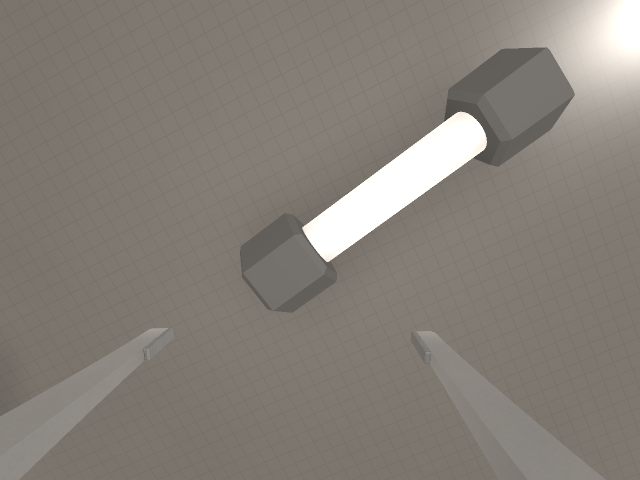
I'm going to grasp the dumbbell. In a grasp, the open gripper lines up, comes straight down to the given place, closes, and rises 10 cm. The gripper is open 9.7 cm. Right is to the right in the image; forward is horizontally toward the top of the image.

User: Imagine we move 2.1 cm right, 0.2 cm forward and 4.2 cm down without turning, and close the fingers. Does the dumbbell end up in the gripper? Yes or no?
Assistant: No

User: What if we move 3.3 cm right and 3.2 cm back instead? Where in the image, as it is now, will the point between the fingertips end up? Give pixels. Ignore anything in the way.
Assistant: (369, 405)

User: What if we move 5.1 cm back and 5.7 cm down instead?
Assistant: (303, 366)

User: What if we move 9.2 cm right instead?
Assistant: (519, 335)

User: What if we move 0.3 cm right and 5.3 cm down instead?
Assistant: (306, 291)

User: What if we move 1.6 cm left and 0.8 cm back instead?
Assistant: (253, 351)

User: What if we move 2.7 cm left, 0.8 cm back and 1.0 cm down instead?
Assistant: (233, 340)

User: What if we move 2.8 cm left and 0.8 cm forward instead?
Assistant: (222, 314)
